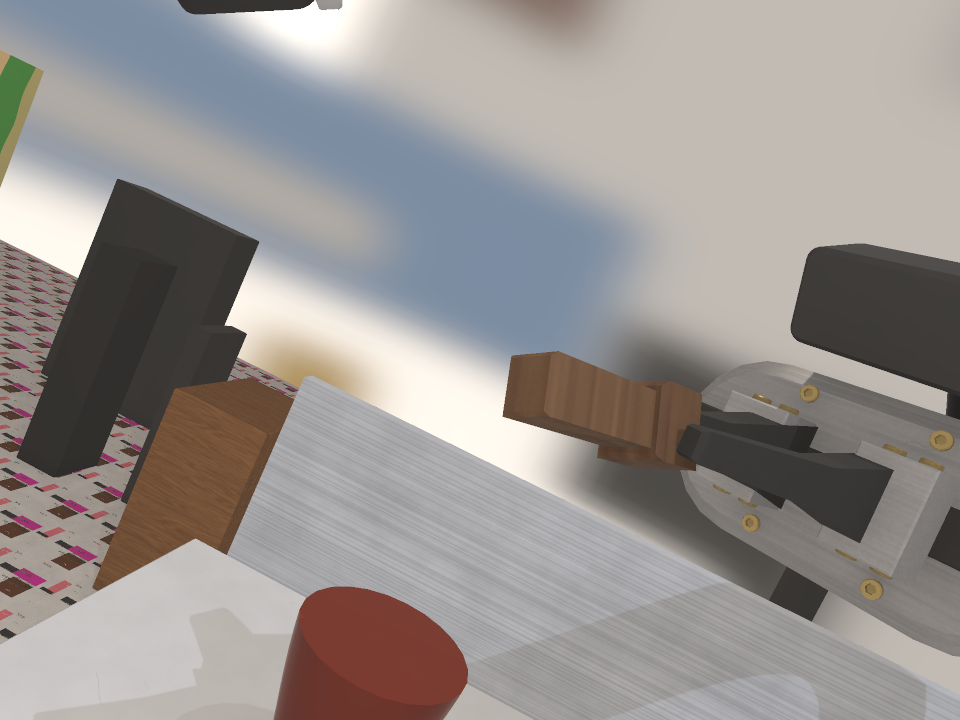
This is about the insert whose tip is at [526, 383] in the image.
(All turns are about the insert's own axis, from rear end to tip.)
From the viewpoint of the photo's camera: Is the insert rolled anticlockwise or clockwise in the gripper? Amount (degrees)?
anticlockwise, 21°

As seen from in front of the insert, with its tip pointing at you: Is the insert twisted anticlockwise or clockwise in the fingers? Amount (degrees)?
anticlockwise, 21°
